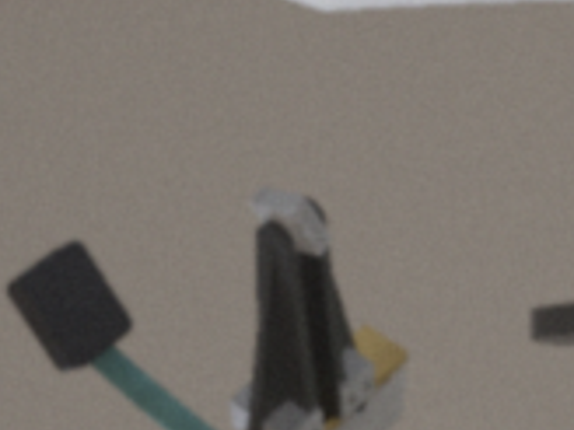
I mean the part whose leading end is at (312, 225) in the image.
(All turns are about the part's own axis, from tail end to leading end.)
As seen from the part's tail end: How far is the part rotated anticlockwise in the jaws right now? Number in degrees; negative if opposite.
-15

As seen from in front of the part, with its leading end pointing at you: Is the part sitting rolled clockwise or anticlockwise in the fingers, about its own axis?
Anticlockwise
